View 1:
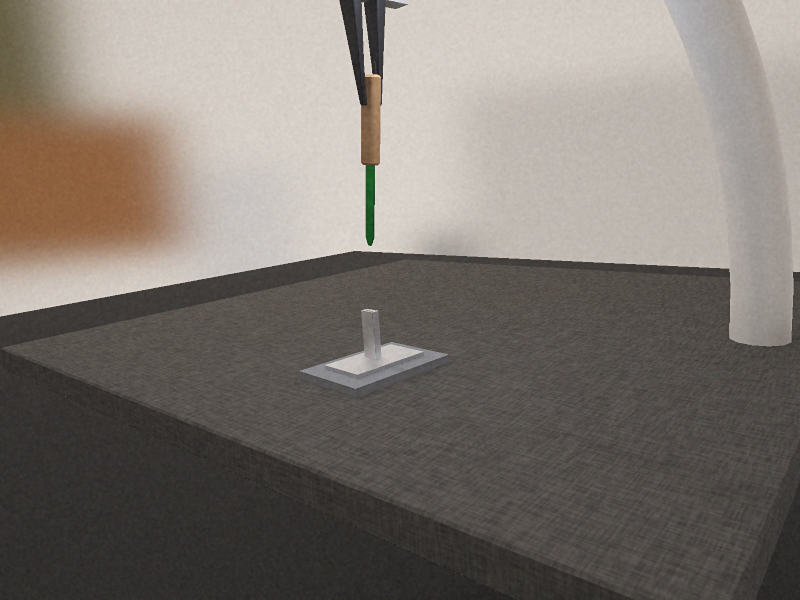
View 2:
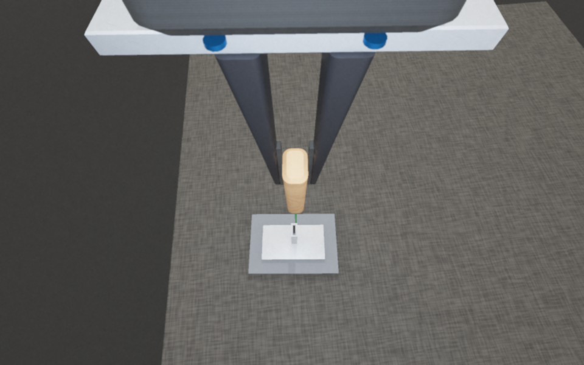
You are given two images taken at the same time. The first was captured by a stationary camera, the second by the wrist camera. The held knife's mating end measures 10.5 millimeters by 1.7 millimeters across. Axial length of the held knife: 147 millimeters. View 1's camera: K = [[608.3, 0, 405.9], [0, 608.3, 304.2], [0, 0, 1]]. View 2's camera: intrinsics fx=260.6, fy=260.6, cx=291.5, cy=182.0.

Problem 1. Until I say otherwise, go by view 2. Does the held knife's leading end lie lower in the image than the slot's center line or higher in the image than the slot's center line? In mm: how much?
4.2 mm lower
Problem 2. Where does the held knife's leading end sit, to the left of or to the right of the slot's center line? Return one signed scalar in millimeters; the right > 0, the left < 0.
+2.1
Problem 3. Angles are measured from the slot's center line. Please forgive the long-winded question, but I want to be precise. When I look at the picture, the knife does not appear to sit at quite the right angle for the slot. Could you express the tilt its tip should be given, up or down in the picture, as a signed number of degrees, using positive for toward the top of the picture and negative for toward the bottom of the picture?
-6.8°
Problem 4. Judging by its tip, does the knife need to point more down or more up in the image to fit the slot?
down
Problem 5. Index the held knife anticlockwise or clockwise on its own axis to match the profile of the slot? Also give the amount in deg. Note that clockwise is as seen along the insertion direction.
Unclear from this view: probably between 7.0° clockwise and 21.0° anticlockwise. I'd look again from closer, or from another side.
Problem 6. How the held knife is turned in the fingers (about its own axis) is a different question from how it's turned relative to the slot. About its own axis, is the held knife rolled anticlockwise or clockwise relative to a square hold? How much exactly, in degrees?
Unclear from this view: probably between 9.0° clockwise and 18.0° anticlockwise. I'd look again from closer, or from another side.
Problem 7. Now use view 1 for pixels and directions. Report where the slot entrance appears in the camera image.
[369, 310]
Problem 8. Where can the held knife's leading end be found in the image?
[369, 245]
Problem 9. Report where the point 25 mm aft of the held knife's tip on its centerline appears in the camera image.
[370, 218]
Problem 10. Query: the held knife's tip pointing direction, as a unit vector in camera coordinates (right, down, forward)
[-0.02, 0.96, 0.29]
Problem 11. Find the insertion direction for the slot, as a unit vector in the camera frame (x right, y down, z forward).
[0.06, 0.98, 0.21]
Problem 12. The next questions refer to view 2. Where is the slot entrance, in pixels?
[294, 229]
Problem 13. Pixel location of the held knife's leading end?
[295, 218]
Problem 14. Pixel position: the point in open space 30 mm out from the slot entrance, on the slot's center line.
[293, 223]
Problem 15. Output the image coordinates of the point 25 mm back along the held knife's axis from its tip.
[295, 214]
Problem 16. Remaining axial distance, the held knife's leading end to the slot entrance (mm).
61.2 mm
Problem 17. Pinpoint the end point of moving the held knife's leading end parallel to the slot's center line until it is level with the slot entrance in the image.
[295, 233]
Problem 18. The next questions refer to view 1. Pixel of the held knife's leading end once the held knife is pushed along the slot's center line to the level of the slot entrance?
[374, 310]
